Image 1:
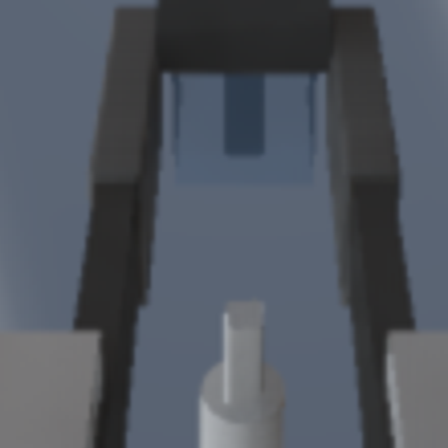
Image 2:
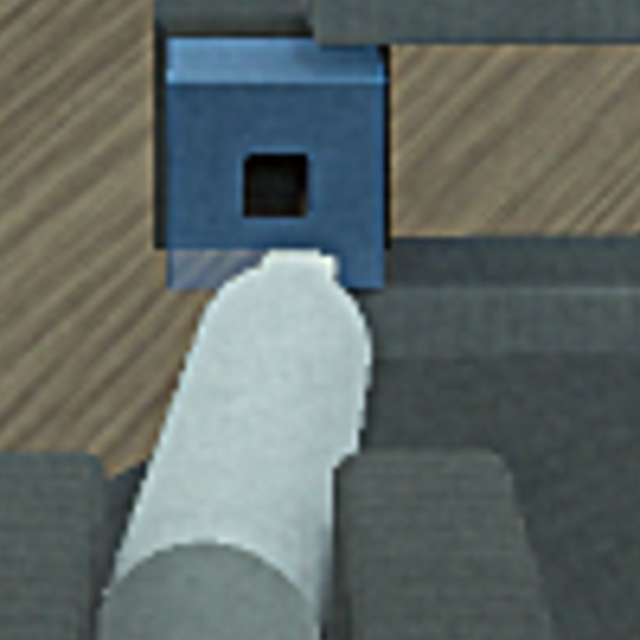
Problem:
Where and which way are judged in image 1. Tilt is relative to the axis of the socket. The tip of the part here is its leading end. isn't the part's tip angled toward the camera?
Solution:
yes
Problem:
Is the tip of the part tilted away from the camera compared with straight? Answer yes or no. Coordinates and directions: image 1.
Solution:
no
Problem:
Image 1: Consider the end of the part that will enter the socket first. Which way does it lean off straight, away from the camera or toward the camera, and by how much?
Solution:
Toward the camera, 5°
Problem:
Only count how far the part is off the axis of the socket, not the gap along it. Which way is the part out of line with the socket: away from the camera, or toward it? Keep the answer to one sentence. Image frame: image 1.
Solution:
It is out of line toward the camera.
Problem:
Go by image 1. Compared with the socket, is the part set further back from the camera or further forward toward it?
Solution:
Further forward
